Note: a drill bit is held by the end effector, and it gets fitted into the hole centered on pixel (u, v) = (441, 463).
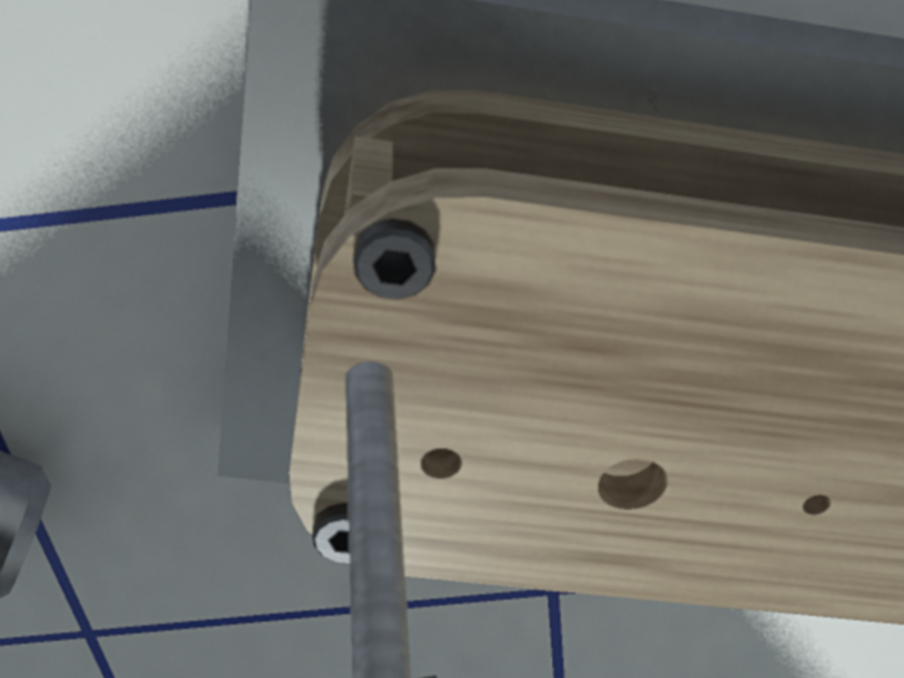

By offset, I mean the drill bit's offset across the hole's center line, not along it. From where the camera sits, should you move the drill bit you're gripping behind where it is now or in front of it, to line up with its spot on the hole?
Behind
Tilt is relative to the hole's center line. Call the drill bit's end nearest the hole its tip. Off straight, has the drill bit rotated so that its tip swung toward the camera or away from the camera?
Toward the camera
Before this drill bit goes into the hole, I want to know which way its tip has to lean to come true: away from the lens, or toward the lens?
Away from the lens
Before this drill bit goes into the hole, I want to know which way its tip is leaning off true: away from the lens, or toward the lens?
Toward the lens
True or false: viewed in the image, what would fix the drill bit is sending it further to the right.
True
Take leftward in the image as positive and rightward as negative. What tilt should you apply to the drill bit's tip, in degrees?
-3°
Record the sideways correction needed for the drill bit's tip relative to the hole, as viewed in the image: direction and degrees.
Right, 3°
